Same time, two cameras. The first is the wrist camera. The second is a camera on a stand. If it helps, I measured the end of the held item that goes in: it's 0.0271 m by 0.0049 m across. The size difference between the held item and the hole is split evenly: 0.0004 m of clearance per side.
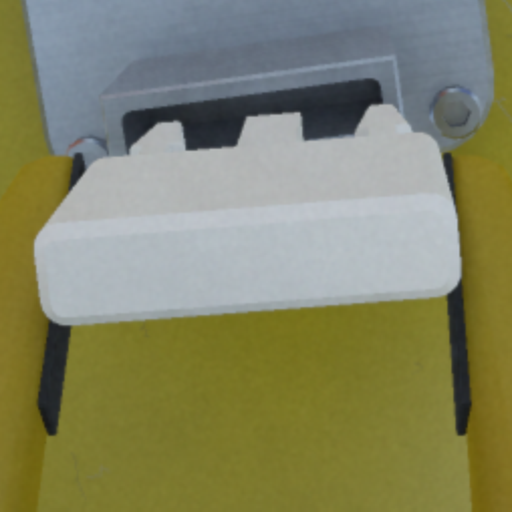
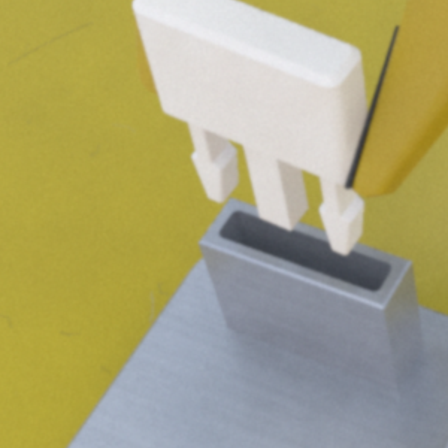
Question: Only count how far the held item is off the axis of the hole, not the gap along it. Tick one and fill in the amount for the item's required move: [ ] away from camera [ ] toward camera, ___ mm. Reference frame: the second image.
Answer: Toward camera, 2.2 mm
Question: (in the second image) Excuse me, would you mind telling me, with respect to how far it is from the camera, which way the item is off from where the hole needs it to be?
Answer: Too far from the camera
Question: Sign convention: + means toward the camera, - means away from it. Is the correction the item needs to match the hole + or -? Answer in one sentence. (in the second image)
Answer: The correction is +.
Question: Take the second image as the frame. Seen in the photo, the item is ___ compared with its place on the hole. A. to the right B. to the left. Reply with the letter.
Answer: B
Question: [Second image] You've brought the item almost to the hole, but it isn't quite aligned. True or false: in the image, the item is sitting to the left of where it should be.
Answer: True
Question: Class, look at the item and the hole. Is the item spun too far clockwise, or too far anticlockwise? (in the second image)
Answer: clockwise
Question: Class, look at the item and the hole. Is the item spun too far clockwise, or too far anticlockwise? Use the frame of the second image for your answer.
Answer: clockwise
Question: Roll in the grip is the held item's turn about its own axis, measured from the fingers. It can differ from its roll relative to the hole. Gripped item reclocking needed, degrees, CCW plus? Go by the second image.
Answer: -5°
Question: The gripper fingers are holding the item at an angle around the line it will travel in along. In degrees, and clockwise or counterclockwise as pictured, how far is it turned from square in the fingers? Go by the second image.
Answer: 5 degrees, counterclockwise
